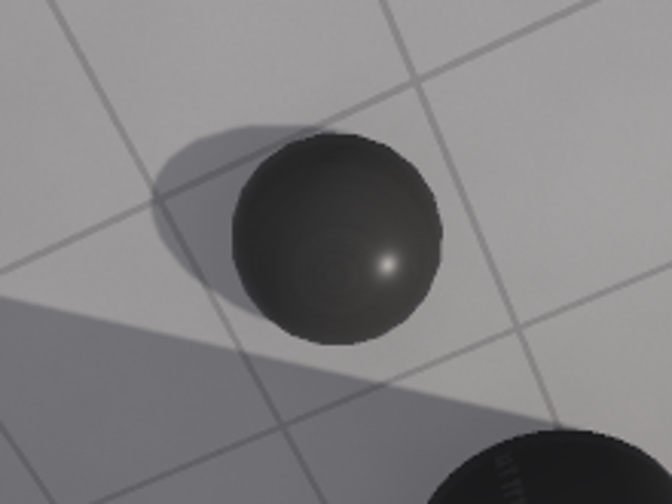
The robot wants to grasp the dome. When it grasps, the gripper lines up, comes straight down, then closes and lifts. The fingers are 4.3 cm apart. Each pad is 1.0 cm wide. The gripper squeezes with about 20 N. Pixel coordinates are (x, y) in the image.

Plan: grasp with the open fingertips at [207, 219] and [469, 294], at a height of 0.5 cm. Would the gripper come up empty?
No
